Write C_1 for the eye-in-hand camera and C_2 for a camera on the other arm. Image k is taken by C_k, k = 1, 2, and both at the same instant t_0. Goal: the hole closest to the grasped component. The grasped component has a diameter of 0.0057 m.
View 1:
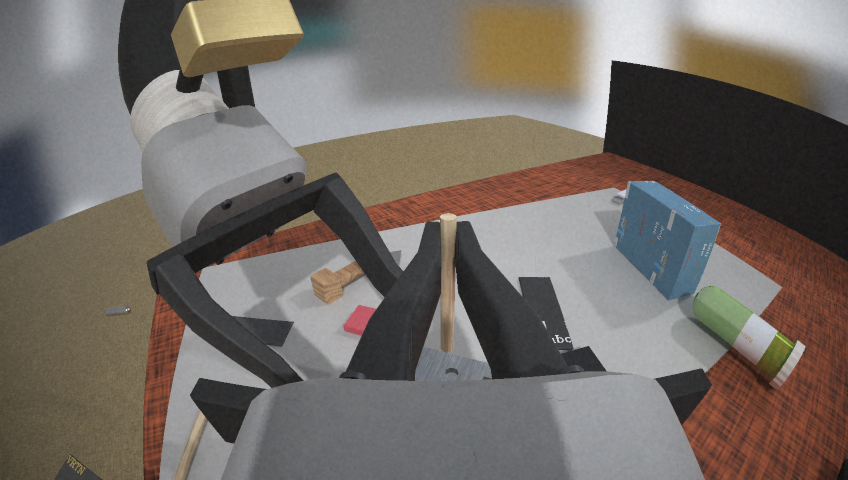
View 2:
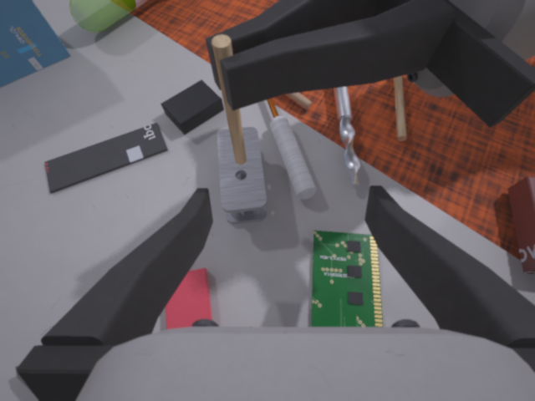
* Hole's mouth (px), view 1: (451, 372)
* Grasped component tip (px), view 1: (446, 348)
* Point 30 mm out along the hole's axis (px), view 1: (453, 329)
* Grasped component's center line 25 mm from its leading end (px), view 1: (447, 306)
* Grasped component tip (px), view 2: (240, 160)
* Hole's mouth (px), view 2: (241, 175)
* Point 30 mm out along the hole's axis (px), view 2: (235, 142)
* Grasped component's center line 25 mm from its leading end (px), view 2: (235, 127)
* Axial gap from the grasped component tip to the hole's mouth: 18.6 mm
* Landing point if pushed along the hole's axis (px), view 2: (243, 178)
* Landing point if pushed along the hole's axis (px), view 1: (446, 373)
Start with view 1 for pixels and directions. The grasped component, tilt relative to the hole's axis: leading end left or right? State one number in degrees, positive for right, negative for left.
0
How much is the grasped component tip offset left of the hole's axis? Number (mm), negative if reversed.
2.6
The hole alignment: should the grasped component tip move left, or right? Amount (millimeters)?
2.6 mm right
